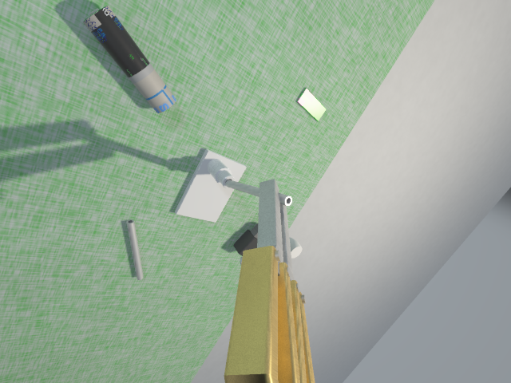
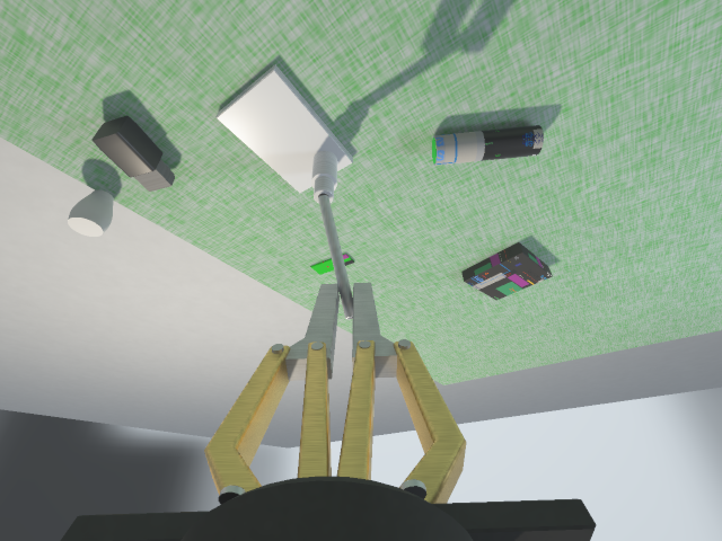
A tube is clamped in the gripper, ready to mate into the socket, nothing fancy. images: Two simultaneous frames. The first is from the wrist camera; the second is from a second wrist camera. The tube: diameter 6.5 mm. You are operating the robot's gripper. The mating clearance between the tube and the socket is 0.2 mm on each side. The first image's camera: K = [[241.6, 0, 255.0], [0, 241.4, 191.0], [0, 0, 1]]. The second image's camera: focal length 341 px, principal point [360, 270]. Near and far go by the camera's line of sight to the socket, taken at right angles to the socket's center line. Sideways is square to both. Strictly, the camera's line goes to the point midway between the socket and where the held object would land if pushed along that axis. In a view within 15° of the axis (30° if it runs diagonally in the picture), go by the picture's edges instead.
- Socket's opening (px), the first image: [229, 182]
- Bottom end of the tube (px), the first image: [229, 183]
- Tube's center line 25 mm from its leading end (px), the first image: [244, 188]
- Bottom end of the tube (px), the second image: [323, 198]
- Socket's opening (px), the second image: [323, 197]
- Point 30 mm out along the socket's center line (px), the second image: [321, 235]
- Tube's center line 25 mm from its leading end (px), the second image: [331, 234]
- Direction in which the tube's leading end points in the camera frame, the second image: [-0.23, -0.91, 0.33]
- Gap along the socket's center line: 1 mm
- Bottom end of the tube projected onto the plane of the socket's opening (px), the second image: [323, 196]
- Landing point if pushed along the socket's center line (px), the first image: [228, 182]
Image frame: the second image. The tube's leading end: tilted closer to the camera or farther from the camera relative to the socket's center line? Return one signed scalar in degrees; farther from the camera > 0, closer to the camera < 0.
-13
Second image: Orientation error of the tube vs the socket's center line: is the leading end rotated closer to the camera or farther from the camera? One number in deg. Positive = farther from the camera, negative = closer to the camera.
-13
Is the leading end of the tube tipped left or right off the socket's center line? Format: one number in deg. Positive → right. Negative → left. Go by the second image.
-14
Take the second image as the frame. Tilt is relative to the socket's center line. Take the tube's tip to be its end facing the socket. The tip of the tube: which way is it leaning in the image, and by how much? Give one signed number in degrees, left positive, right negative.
14°
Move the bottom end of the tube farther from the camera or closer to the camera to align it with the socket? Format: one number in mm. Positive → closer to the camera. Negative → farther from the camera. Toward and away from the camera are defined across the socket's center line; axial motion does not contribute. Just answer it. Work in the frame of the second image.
-1
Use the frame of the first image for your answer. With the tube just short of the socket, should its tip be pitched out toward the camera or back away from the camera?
Out toward the camera
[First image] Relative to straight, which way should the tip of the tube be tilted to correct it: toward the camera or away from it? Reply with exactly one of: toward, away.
toward
